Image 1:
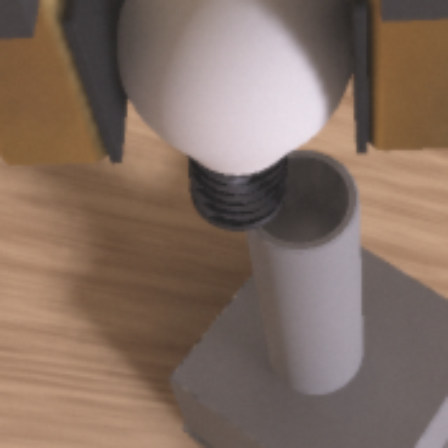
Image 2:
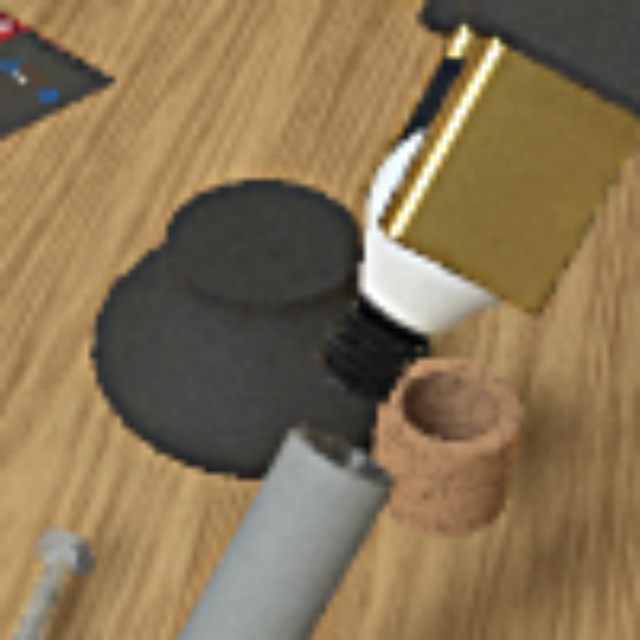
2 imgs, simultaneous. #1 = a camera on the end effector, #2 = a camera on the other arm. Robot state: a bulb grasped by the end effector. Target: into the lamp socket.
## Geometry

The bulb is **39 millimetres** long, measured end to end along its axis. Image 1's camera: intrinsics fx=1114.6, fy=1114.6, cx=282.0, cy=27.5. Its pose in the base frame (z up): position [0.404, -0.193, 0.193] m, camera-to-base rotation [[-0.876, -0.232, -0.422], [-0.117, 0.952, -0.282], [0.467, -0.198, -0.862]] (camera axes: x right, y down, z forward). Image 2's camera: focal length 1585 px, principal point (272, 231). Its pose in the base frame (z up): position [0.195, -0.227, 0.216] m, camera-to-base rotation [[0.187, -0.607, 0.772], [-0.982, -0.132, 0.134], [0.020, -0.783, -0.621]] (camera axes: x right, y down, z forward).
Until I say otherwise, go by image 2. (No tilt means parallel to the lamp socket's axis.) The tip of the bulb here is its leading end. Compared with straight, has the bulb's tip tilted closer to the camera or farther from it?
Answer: Farther from the camera.

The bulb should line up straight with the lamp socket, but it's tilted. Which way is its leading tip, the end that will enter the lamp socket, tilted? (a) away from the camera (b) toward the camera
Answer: a

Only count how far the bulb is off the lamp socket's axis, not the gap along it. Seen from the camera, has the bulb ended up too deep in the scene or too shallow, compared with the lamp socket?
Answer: Too deep

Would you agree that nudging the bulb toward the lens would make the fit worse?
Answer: No

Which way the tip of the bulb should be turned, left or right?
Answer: It should be turned to the right.

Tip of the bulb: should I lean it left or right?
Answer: Right.
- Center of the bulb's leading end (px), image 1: (238, 192)
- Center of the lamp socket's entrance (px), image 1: (300, 198)
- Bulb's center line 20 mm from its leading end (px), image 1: (236, 86)
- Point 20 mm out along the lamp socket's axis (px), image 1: (290, 110)
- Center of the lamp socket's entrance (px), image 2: (345, 455)
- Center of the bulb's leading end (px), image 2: (349, 382)
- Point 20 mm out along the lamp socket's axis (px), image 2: (419, 321)
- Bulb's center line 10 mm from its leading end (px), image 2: (390, 321)
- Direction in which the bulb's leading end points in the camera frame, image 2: [-0.54, 0.82, 0.19]
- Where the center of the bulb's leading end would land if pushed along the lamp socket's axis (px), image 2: (322, 430)
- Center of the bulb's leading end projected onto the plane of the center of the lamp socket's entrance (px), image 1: (244, 221)
